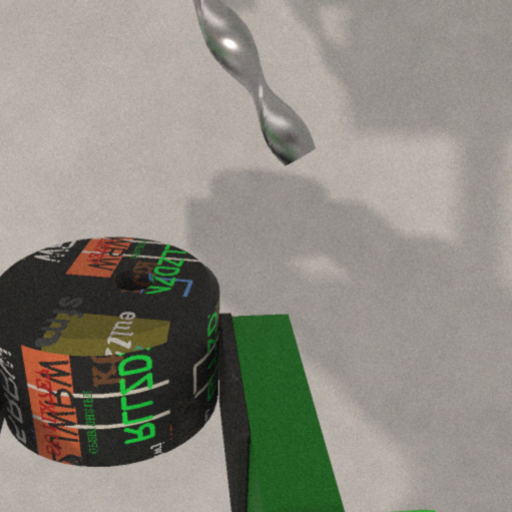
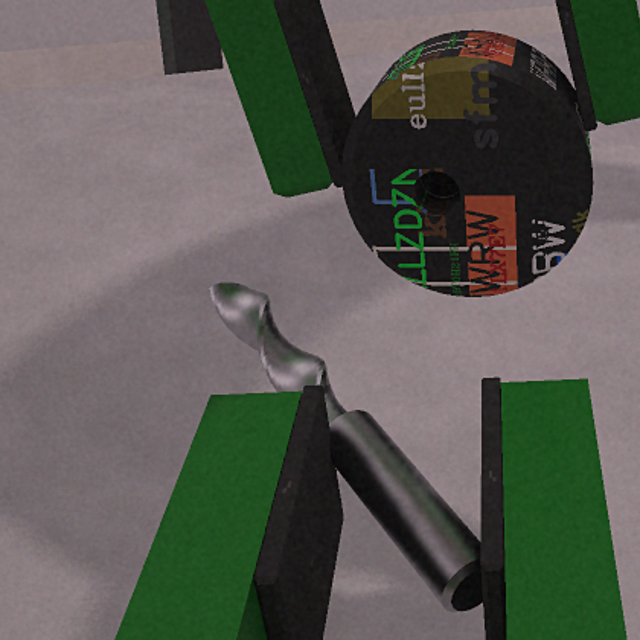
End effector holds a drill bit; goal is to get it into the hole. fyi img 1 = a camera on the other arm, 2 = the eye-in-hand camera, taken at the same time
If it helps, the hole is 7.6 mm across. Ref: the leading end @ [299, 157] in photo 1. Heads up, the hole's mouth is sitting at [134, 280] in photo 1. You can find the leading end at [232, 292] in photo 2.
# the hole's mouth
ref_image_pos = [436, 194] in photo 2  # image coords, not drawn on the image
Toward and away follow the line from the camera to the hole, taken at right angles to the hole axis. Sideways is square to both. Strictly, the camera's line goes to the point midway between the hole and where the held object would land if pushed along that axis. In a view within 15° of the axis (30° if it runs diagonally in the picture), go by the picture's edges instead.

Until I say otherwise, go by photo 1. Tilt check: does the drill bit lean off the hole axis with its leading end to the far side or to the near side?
Near side
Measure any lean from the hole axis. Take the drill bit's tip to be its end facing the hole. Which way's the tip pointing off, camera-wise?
Toward the camera.
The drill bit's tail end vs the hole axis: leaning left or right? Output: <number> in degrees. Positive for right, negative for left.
-33.5
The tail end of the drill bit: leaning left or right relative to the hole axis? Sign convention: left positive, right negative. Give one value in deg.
33.5
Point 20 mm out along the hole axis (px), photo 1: [127, 172]
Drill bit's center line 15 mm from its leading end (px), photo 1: [252, 77]
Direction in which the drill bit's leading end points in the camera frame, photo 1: [0.54, 0.82, 0.20]
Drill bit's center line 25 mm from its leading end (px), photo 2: [306, 383]
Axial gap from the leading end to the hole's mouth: 21.9 mm
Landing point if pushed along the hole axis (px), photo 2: [270, 238]
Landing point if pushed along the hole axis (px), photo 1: [291, 273]
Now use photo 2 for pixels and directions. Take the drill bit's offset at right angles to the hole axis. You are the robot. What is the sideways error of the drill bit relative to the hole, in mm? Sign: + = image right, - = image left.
-19.9 mm
